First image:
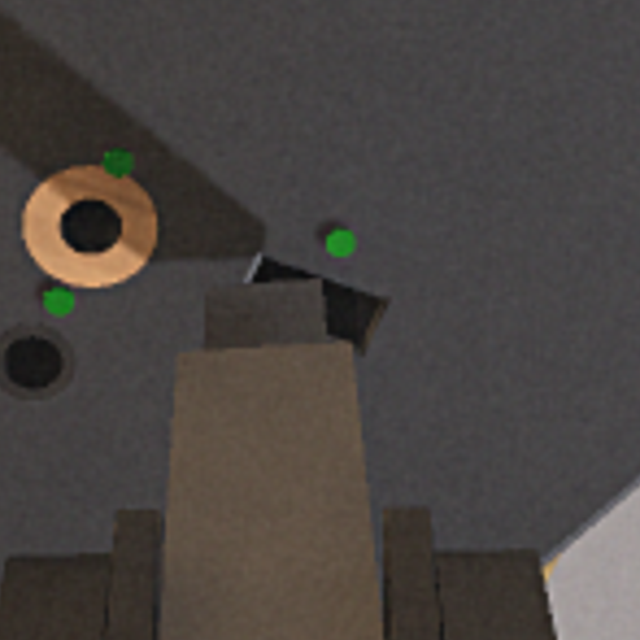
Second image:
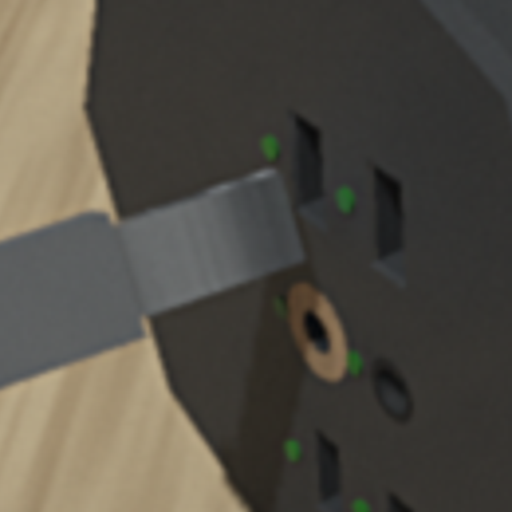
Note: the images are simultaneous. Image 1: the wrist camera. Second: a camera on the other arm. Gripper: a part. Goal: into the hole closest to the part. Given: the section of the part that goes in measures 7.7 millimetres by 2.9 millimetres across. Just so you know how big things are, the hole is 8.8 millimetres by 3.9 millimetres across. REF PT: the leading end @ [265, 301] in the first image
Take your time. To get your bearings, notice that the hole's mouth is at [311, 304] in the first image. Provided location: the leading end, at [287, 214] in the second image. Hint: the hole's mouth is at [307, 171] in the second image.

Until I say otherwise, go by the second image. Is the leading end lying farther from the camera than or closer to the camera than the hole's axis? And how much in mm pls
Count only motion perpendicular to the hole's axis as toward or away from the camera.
2.1 mm farther

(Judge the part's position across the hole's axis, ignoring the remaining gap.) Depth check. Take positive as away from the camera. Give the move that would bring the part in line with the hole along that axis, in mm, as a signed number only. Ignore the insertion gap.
-2.1

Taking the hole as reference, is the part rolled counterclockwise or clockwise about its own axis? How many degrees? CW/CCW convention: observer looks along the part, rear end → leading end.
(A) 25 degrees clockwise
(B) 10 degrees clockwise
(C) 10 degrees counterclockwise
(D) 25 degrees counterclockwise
D

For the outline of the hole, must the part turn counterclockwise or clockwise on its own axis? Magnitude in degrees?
25 degrees clockwise

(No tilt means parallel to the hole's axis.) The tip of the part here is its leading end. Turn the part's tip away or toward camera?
away

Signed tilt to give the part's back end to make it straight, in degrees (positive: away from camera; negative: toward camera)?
-9°

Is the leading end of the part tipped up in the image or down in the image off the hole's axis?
Down

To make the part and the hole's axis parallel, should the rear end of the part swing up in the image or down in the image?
Down
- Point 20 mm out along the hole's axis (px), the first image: [318, 471]
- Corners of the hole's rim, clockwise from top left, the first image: [262, 259], [382, 302], [360, 349], [240, 307]
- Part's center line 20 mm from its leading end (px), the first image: [267, 422]
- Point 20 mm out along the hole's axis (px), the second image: [95, 251]
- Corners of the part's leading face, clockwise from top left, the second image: [269, 169], [280, 170], [306, 259], [294, 257]
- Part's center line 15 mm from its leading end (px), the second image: [121, 272]
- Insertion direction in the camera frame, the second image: [0.85, -0.36, 0.38]
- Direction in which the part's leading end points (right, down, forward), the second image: [0.91, -0.33, 0.23]
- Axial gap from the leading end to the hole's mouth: 2.1 mm
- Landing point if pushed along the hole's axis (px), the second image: [308, 206]
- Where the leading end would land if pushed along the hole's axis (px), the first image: [265, 286]
